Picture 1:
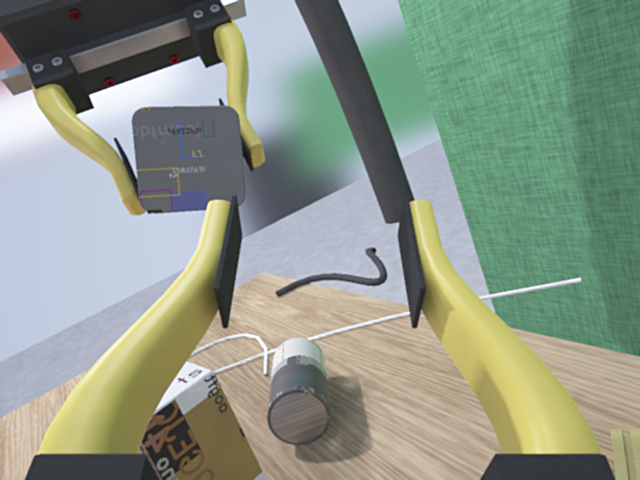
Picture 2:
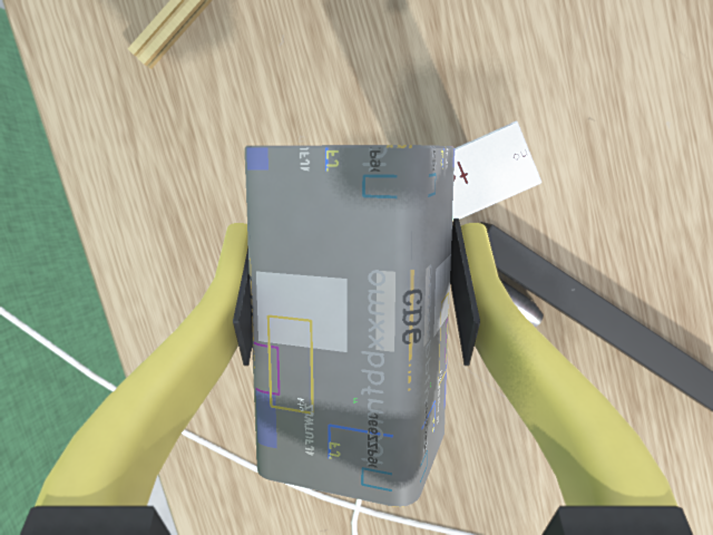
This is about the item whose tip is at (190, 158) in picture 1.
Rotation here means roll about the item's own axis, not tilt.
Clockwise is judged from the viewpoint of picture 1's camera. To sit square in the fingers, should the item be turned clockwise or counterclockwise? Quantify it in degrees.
counterclockwise, 19 degrees
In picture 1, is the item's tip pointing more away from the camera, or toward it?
toward
